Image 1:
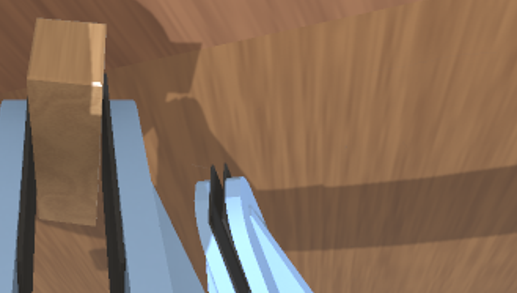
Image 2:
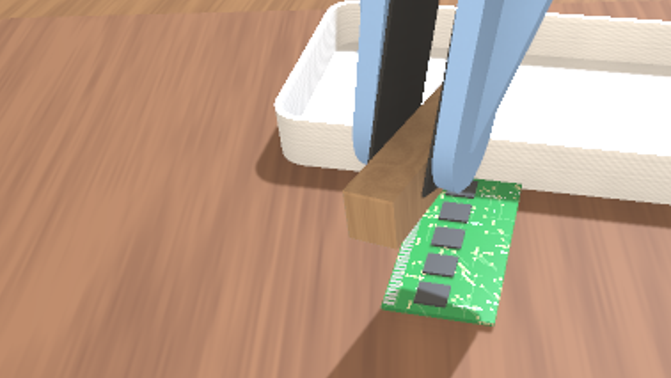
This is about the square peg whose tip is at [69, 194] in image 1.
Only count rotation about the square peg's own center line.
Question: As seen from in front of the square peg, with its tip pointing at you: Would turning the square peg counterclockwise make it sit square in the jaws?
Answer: No

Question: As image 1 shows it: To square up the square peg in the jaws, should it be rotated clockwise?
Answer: No

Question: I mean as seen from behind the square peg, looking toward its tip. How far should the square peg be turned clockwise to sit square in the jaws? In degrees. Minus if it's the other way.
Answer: -6
